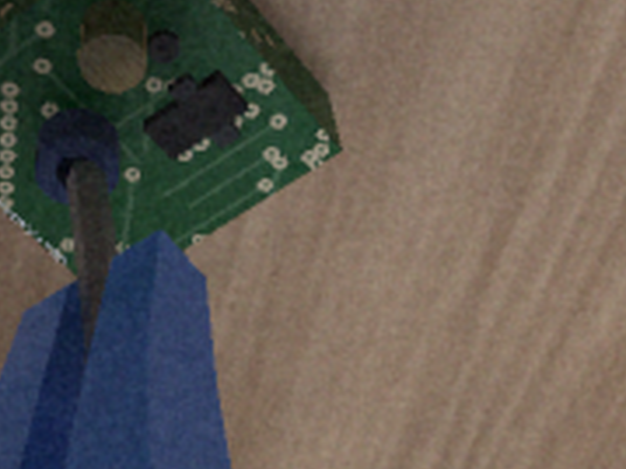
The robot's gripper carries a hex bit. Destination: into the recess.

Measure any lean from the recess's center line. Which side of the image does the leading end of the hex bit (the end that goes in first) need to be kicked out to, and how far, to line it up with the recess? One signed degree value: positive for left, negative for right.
-5°

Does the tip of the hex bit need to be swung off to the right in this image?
Yes.

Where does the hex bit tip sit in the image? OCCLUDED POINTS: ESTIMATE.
(86, 175)

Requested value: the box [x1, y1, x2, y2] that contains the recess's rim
[55, 157, 98, 191]

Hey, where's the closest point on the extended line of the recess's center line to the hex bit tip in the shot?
(76, 186)

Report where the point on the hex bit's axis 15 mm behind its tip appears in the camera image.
(96, 255)

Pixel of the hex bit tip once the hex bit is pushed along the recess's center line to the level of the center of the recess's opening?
(86, 163)

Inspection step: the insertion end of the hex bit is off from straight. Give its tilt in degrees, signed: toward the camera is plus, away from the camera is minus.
-5°

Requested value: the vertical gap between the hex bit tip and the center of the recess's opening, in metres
0.0022 m

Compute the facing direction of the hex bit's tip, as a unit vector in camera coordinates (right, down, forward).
[-0.14, -0.54, 0.83]

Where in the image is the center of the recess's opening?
(76, 174)

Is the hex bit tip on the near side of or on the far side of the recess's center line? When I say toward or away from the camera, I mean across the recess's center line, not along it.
near side

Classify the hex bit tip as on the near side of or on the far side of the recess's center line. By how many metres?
near side, 0.0015 m

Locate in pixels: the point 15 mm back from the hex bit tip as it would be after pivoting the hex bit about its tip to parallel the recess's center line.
(82, 265)
